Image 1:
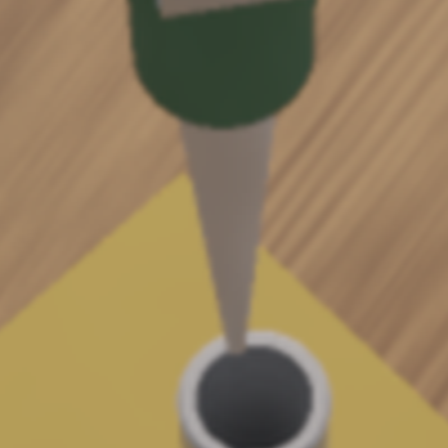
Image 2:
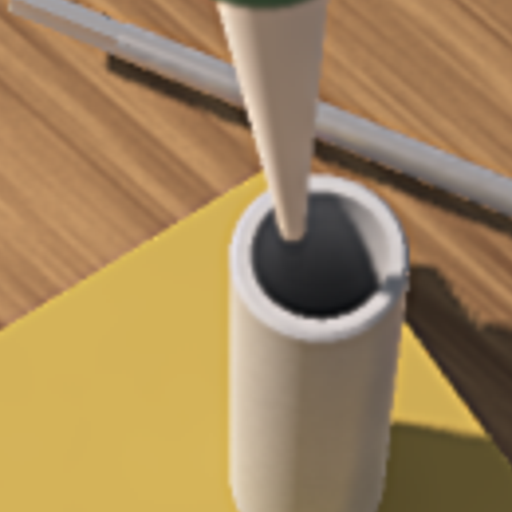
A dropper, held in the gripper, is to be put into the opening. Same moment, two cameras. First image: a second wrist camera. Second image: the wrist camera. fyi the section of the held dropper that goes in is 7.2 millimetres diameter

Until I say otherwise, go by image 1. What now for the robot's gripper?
Tilt the dropper's top 3° towards the camera, pivoting on its lower end. Move the dropper 1.3 mm right and 1.7 mm towards the camera. Then push it straight in.
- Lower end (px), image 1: (235, 346)
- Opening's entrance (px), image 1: (254, 399)
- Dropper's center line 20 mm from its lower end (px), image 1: (230, 211)
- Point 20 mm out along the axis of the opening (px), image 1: (253, 285)
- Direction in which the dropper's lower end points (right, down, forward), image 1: [0.02, 0.35, 0.94]
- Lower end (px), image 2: (292, 230)
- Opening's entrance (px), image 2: (320, 255)
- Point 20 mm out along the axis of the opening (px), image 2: (327, 117)
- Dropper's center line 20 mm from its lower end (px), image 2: (280, 86)
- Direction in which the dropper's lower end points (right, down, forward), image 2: [0.05, 0.29, 0.96]
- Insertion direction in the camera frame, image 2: [0.00, 0.29, 0.96]
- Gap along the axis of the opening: 6.1 mm
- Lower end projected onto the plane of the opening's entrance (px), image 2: (291, 269)
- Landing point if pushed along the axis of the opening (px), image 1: (236, 379)
